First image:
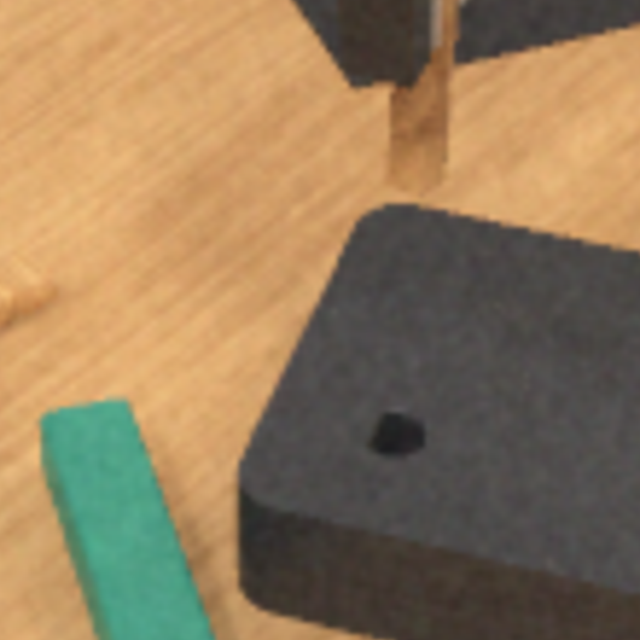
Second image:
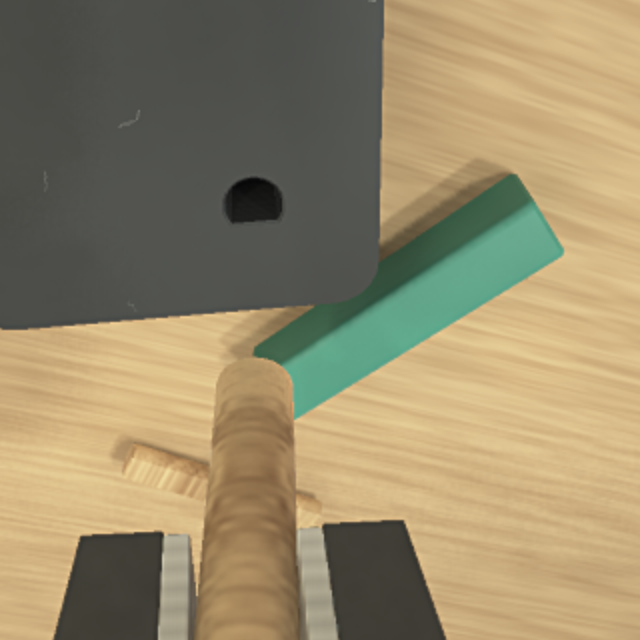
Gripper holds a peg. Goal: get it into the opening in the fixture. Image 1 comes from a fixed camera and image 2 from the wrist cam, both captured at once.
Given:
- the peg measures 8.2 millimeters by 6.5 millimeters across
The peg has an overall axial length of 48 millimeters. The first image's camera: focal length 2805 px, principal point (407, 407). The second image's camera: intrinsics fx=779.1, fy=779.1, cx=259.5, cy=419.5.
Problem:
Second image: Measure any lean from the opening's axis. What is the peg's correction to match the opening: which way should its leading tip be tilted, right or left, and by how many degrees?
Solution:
Left, 2 degrees

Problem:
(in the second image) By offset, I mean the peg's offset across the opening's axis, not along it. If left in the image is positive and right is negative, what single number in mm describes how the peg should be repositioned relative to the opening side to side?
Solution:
-0.8 mm

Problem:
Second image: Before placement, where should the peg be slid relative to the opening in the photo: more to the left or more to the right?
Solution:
It should be slid more to the right.

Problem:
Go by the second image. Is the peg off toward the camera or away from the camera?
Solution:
toward the camera
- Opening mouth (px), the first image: (394, 432)
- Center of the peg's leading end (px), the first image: (412, 176)
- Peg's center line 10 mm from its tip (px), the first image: (416, 111)
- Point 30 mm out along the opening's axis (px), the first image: (401, 264)
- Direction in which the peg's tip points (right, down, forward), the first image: [-0.05, 0.76, 0.65]
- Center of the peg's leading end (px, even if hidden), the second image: (254, 385)
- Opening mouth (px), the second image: (253, 206)
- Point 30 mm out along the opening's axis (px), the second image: (258, 317)
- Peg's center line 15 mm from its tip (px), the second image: (251, 486)
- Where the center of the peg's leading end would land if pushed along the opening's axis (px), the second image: (247, 202)
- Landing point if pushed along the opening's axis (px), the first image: (400, 430)

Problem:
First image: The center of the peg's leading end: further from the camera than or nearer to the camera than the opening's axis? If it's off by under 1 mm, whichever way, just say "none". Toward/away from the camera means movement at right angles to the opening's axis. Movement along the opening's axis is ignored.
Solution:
none

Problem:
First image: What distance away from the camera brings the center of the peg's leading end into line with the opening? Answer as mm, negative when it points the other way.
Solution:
-0.6
